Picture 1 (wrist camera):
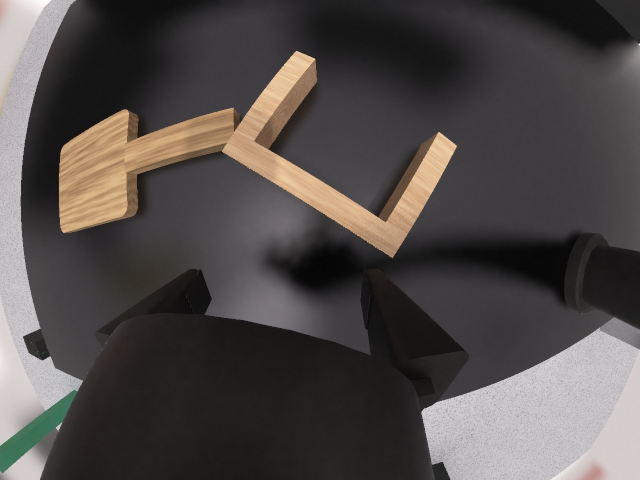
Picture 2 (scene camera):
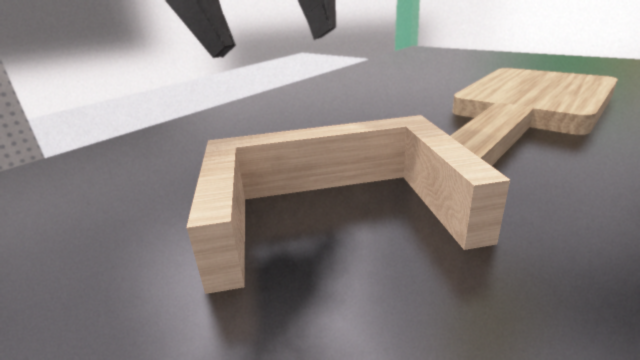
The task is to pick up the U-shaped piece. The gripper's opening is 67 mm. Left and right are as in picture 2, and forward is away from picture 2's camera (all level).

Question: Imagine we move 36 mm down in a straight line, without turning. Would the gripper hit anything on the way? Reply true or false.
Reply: false
